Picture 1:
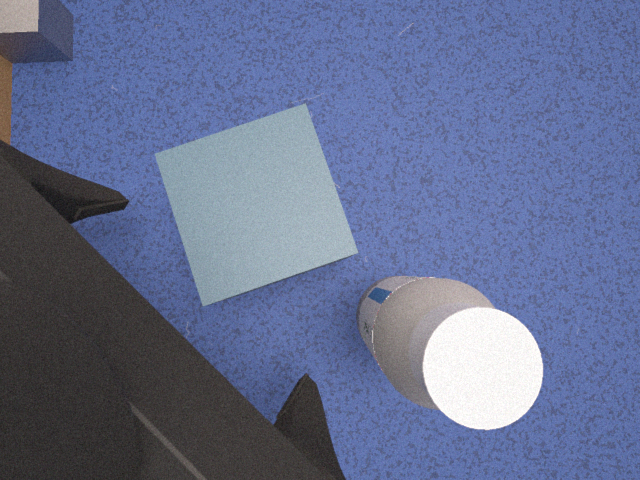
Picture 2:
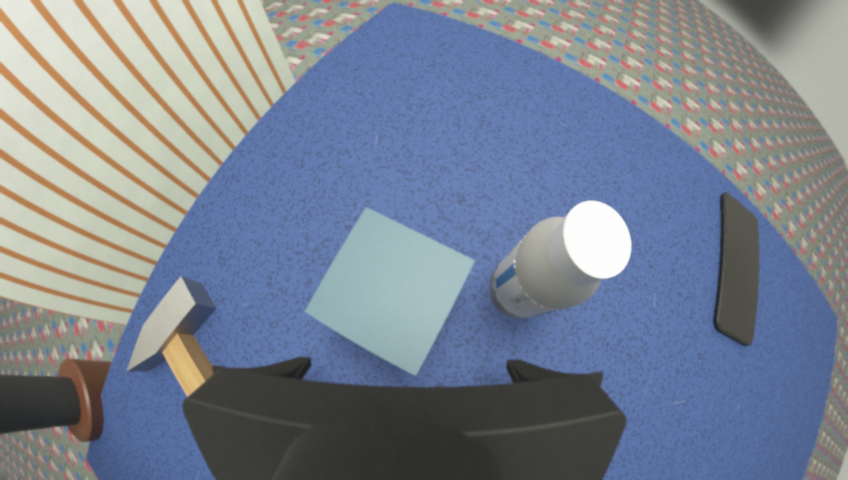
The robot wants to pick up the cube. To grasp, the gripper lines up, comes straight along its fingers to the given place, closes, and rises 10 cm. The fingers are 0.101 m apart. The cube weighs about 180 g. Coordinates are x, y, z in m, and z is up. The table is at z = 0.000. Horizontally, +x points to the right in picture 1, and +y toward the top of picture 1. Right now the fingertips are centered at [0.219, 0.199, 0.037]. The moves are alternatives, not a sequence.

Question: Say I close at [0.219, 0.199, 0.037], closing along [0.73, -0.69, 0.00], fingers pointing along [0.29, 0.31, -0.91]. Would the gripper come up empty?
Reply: Yes

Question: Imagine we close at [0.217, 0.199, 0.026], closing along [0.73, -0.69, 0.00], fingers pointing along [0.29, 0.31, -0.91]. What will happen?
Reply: It slips out as the fingers close.

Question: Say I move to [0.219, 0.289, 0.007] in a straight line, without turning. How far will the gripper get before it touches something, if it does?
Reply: About 0.043 m

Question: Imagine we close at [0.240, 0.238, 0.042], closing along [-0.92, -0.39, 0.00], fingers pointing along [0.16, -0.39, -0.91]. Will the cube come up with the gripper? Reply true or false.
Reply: true

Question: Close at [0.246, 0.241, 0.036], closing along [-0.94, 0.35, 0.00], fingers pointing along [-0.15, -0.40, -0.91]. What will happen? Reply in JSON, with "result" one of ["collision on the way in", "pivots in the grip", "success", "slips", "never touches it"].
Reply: {"result": "slips"}

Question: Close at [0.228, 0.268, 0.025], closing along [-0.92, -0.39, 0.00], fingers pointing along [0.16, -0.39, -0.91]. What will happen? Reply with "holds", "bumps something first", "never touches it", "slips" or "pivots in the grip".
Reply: never touches it

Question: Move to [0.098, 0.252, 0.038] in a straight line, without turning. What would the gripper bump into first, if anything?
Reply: Nothing

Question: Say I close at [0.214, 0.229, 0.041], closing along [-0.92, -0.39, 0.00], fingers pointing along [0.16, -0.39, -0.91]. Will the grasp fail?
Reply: Yes.

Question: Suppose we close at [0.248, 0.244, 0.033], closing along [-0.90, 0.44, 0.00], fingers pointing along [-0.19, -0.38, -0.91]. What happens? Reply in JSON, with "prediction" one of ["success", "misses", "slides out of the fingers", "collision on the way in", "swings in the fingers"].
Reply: {"prediction": "slides out of the fingers"}

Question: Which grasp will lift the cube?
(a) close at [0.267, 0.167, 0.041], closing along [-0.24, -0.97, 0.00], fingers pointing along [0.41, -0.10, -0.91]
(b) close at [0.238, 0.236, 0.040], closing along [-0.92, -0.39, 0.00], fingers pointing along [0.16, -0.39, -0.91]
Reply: (b)
